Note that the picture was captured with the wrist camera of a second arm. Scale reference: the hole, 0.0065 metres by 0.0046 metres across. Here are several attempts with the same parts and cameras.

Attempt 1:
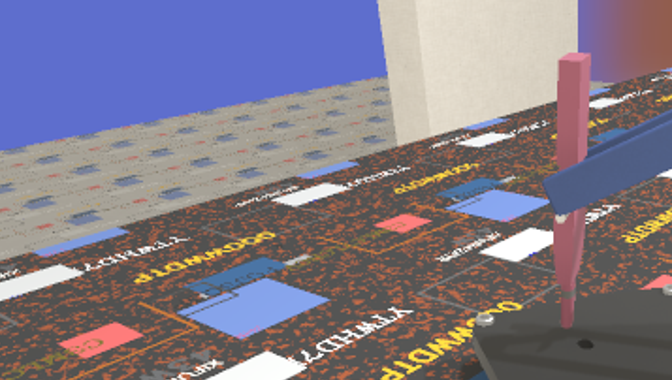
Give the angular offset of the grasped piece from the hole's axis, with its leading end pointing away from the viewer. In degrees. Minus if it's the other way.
2
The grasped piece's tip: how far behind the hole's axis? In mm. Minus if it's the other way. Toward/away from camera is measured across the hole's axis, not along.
6
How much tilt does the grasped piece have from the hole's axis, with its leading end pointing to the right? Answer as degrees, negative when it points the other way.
-2
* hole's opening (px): [585, 344]

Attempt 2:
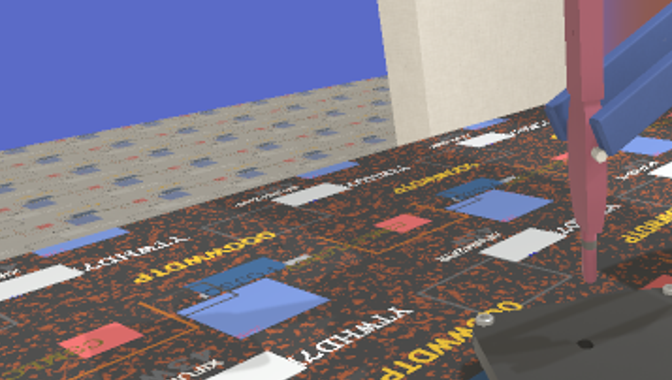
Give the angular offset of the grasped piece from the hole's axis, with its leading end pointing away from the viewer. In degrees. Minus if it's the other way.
2
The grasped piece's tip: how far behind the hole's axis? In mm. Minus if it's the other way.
2
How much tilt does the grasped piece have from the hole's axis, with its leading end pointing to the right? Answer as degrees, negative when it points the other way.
2
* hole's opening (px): [585, 344]

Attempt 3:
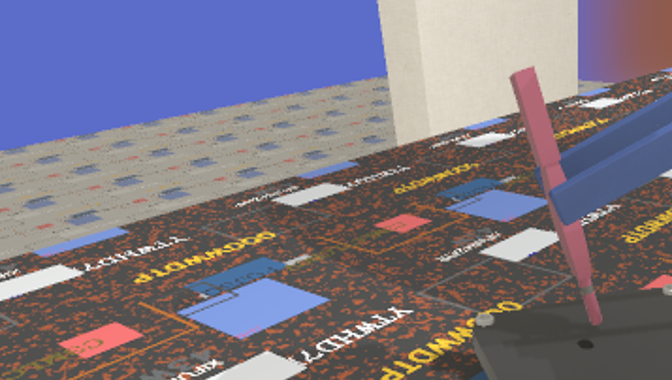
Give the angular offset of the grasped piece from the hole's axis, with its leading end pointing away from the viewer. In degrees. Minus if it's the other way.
-10
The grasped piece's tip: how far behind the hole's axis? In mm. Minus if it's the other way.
11
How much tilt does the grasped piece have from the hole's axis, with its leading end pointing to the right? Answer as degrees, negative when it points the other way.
17
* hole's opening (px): [585, 344]

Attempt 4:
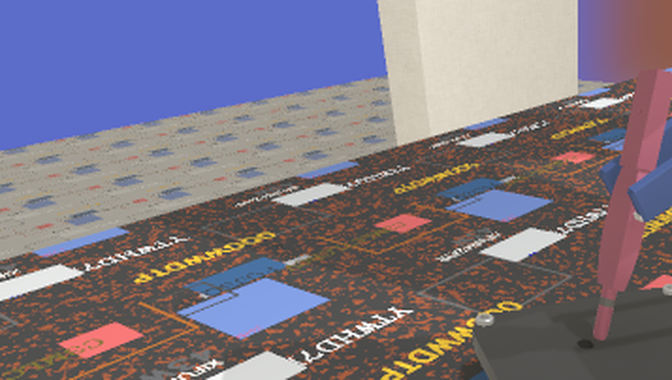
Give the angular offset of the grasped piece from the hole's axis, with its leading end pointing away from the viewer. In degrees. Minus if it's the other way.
-15
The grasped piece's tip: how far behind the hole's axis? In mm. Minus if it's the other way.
2
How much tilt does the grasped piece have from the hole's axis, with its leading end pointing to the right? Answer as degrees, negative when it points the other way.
-12
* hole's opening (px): [585, 344]

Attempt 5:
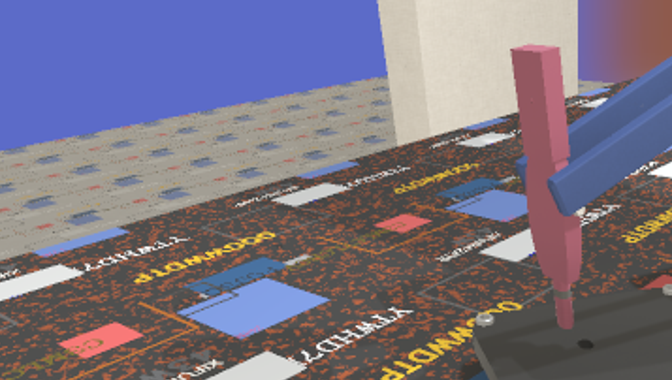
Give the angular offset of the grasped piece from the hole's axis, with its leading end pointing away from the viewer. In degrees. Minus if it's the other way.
2
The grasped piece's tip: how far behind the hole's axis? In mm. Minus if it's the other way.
-2
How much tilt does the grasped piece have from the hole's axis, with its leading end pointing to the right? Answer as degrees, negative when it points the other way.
5
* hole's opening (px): [585, 344]

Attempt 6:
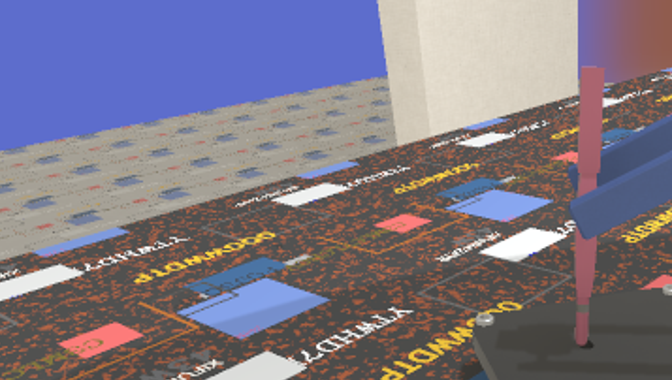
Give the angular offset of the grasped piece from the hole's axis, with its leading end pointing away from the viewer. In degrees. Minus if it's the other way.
-7
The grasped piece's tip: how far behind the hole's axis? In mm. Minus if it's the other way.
-1
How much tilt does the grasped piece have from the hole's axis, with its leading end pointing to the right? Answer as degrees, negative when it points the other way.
-2
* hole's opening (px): [585, 344]

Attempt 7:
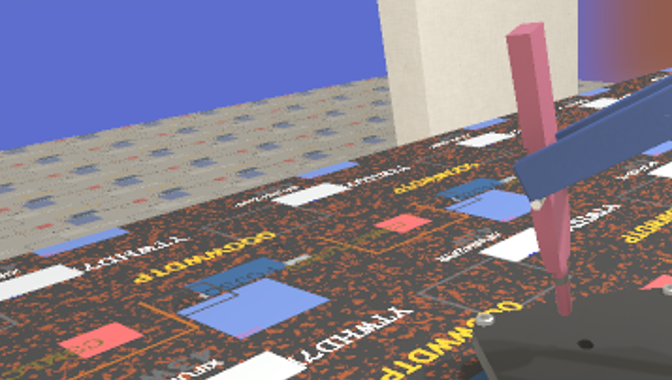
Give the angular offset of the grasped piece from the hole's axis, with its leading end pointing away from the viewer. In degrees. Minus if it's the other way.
5
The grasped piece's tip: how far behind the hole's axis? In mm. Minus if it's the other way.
-2
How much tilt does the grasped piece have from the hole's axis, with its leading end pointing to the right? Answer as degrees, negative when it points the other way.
6
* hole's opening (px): [585, 344]

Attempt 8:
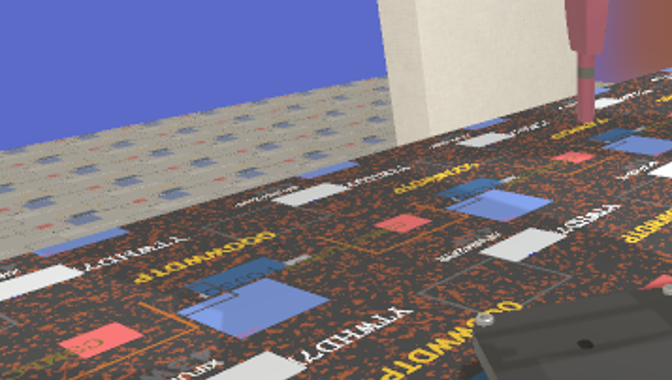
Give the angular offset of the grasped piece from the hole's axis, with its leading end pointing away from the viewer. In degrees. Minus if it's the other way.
0
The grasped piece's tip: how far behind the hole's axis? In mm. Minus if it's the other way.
0
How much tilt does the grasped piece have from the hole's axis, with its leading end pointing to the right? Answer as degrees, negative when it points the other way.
0
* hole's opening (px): [585, 344]
